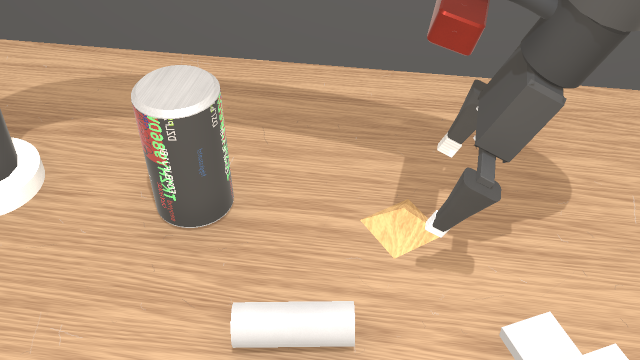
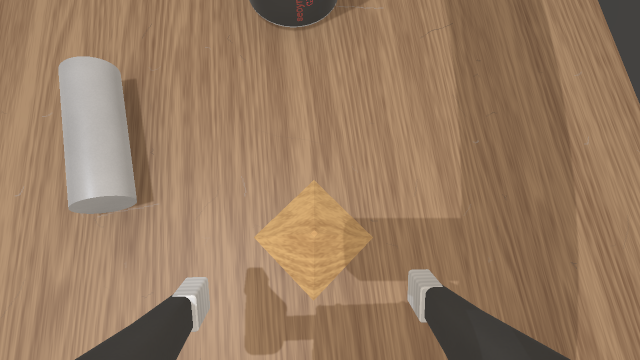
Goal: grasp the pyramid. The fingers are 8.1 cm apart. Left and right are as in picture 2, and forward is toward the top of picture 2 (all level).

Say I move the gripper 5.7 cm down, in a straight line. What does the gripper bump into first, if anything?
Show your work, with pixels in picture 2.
Path of the gripper's tip: [309, 289] to [309, 283]
Height above the table: 5.4 cm to -0.4 cm
After 5.1 cm, a finger hits the table at [223, 297].
Answer: The table
